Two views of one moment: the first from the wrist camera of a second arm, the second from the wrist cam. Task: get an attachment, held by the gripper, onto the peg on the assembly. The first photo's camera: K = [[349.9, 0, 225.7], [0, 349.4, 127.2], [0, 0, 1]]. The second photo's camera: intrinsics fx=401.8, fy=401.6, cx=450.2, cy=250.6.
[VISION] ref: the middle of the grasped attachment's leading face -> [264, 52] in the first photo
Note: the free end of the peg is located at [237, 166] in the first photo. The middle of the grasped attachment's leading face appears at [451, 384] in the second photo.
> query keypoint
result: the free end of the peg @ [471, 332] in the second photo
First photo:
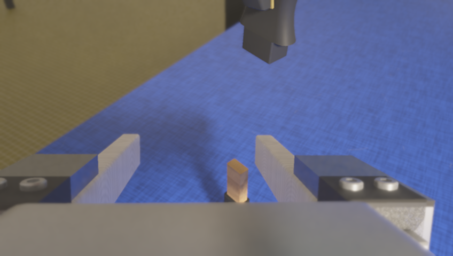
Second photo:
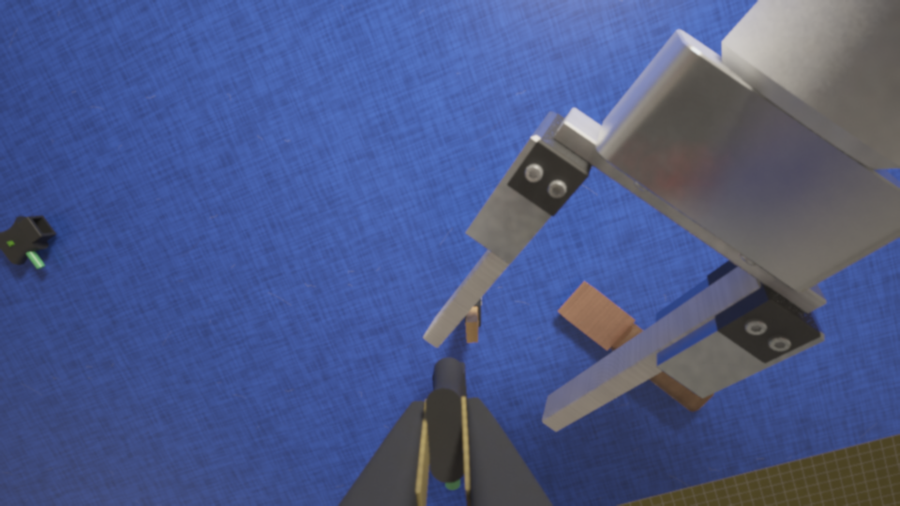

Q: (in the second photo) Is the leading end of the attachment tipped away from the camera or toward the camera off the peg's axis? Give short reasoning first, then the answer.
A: Leading end at [451, 384]
30 mm back along its center line: [445, 435]
If it were straight, that would be at [442, 446]
The difference has a component of 11.5 px toward the camera
At about 3.63 px/mm, that's 11.5 / 3.63 = 3.2 mm
Its back end leans asin(3.2 / 30) = 6° that way, so its leading end points away from the camera
So: Away

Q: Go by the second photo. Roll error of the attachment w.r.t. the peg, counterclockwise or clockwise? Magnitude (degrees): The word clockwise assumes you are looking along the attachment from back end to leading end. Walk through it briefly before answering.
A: Across its leading end, its midline runs from [436, 385] to [466, 383]
Matched to the peg, that would run from [436, 385] to [466, 383]
So it's rolled about 0°
So: 0°

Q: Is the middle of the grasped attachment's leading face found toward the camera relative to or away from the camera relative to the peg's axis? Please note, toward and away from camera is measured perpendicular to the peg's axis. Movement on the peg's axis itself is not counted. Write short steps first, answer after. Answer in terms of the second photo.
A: The second photo: leading end at [451, 384], peg at [471, 332]
The first photo: leading end at [264, 52], peg at [237, 166]
Let g be the gap along the axis, d the offset away from the second photo's camera, and s the offset to the right in the second photo
s ≈ -5.9 mm
In the second photo it looks 16.7 mm out along the axis: 0.38 g + 0.93 d + 0.04 s = 16.7
In the first photo it looks 42.8 mm out along the axis: 0.71 g + 0.57 d - 0.4 s = 42.8
Solving: g = 63.0 mm, d = -7.5 mm
So: Toward

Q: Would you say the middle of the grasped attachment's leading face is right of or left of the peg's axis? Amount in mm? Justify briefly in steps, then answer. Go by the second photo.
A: Leading end at [451, 384], peg at [471, 332]
Gap along the axis ≈ 62.2 mm
Pushed straight on, it lands at [460, 317]
Its miss has a component of 12.6 px left
Scale that way ≈ 2.12 px/mm
Offset = 12.6 / 2.12 = 5.9 mm
So: Left, 5.9 mm
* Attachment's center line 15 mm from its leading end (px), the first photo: [269, 14]
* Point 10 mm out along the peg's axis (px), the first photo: [237, 150]
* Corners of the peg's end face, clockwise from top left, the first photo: [226, 163], [234, 158], [248, 169], [240, 174]
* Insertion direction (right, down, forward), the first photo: [0.00, 0.79, 0.62]
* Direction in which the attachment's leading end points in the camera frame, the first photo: [-0.04, 0.72, 0.69]
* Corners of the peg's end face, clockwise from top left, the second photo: [465, 322], [477, 321], [478, 342], [466, 342]
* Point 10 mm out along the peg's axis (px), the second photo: [471, 341]
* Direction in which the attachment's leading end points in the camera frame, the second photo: [0.05, -0.08, 1.00]
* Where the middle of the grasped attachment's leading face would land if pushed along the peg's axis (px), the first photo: [255, 169]

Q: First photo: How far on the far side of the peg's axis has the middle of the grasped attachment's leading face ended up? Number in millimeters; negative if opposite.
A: -1.9

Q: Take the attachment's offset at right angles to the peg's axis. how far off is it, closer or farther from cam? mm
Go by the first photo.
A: closer, 1.9 mm
